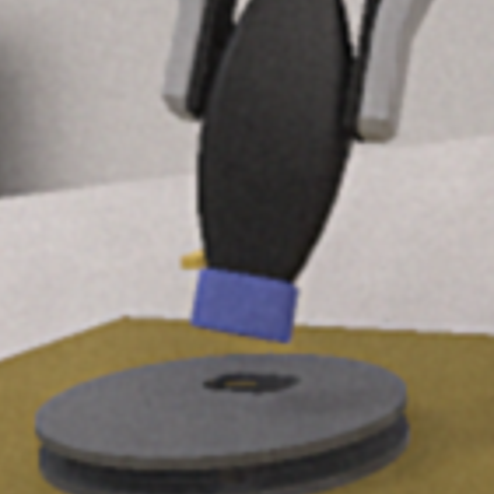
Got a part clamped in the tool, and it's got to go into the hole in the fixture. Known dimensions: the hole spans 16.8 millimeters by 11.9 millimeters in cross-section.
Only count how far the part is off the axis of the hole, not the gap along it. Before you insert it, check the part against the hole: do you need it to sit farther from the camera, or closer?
Farther
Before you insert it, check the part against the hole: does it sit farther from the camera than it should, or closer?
Closer
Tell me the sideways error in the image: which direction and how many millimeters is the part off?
Left, 1 mm
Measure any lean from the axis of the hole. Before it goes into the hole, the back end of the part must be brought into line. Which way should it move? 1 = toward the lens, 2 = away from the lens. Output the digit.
1
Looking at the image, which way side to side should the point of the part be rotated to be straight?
Right
